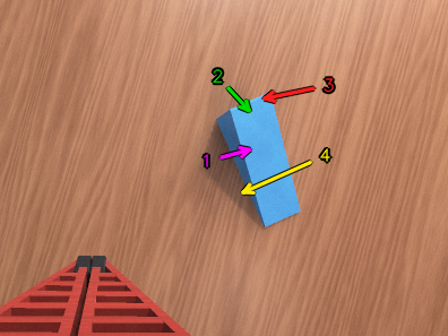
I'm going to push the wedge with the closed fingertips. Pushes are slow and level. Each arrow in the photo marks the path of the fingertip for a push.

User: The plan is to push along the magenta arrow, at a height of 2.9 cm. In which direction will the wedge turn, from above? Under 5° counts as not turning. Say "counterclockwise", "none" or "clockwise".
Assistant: none
